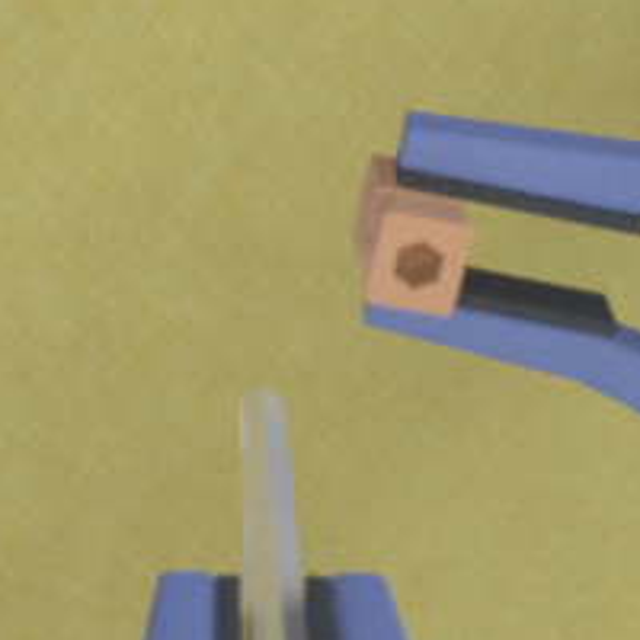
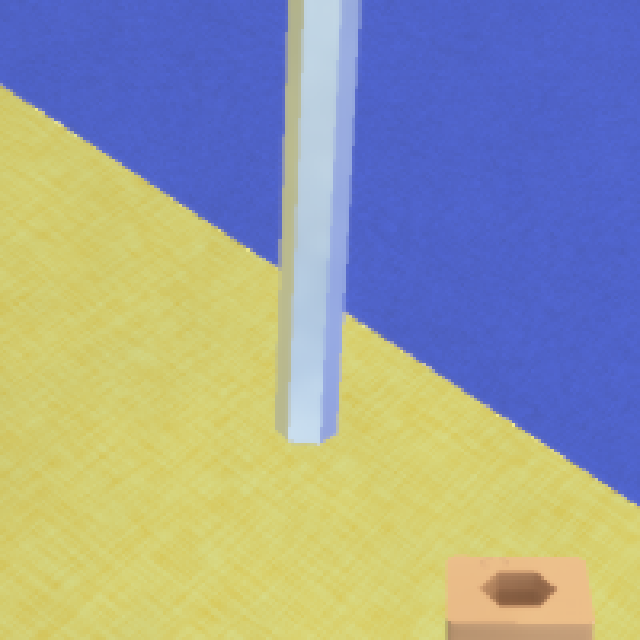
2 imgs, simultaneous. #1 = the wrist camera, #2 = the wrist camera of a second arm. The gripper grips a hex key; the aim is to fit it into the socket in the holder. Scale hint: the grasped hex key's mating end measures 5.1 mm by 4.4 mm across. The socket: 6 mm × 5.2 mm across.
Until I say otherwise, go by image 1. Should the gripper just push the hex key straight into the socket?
Not yet. Tilt the hex key's tail end 4° away from the camera, pivoting on its tip. Move the hex key 19 mm right and 12 mm towards the camera. Then guide it straight in.
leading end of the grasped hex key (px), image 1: (261, 405)
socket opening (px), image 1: (418, 265)
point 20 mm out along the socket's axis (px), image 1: (439, 337)
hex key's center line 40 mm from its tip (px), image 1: (272, 584)
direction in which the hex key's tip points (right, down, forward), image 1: [-0.03, -0.39, 0.92]
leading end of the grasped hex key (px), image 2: (305, 434)
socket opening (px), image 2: (518, 588)
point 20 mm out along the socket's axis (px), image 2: (527, 339)
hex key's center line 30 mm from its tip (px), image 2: (321, 61)
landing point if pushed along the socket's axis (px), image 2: (308, 500)
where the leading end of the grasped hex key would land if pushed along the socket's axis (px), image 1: (261, 382)
